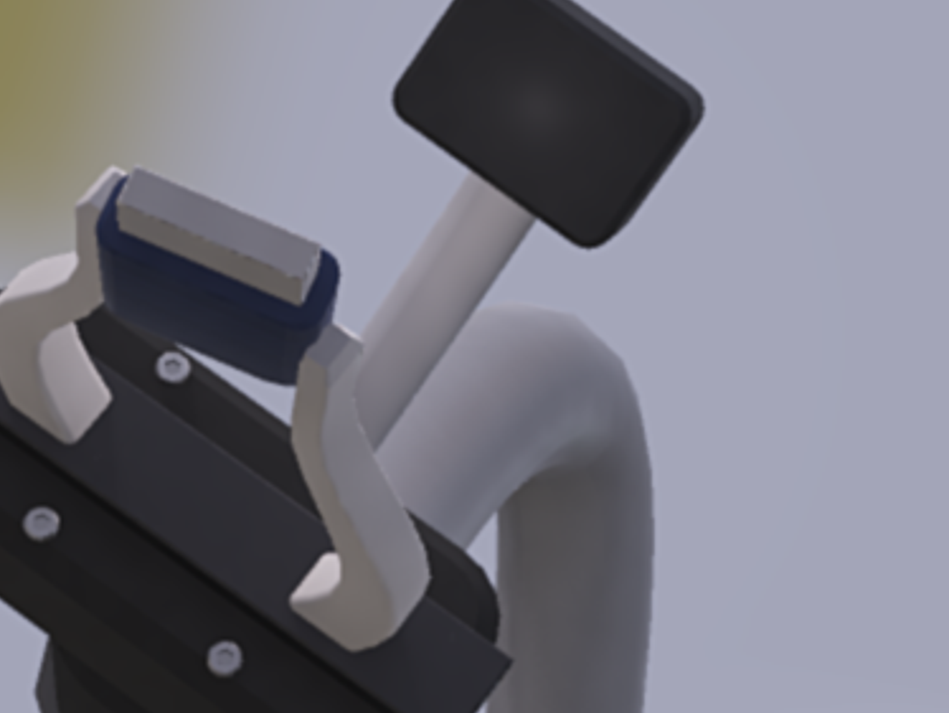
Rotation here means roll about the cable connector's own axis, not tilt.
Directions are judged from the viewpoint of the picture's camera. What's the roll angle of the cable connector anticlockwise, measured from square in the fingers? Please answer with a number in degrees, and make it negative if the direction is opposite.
+13
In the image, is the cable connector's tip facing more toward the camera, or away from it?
Toward
